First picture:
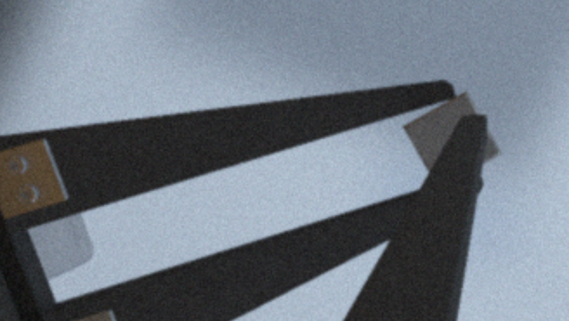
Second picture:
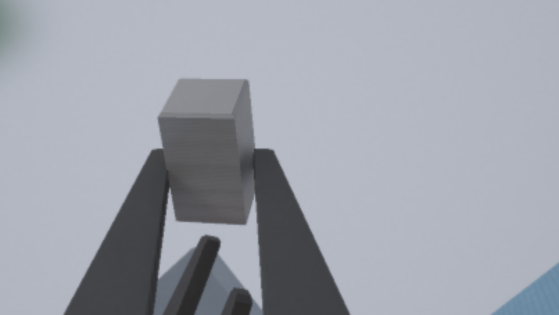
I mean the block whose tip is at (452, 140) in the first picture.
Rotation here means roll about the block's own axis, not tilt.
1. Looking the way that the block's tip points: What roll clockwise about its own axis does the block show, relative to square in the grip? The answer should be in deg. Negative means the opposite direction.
12

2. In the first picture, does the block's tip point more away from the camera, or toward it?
toward

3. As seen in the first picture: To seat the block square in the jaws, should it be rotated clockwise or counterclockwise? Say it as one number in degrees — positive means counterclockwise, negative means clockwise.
-12
